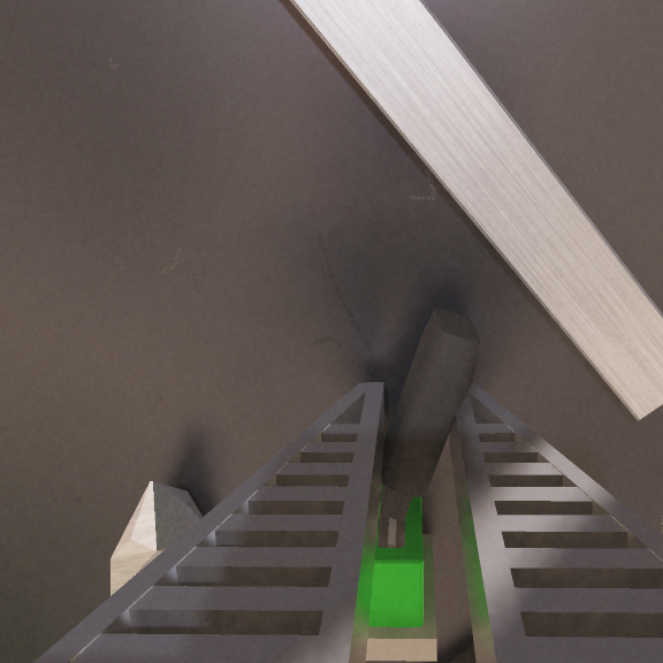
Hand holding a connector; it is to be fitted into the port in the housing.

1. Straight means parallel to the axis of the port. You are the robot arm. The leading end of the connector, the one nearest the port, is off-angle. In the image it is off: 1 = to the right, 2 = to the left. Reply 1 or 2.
2

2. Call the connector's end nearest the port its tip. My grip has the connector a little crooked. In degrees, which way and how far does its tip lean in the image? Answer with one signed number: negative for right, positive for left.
19°

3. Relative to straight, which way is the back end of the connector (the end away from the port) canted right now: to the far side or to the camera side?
Far side

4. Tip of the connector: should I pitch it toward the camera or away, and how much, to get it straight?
Away, 5°

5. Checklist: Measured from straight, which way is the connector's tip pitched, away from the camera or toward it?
The tip is pitched 5° toward the camera.
